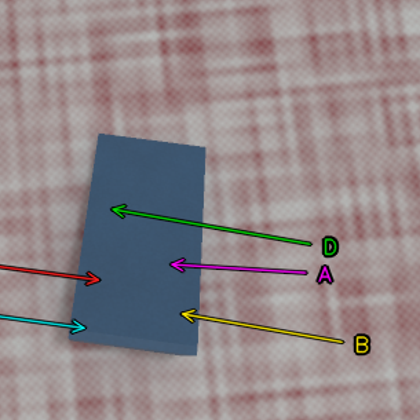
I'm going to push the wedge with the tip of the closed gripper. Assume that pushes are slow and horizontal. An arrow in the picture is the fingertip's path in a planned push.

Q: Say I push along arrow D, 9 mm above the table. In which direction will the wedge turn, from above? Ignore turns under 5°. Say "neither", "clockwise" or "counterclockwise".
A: counterclockwise

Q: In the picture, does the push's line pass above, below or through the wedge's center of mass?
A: Above it

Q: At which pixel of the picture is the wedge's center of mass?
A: (137, 266)

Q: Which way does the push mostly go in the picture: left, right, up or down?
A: left

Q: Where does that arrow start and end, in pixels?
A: From (310, 244) to (113, 209)
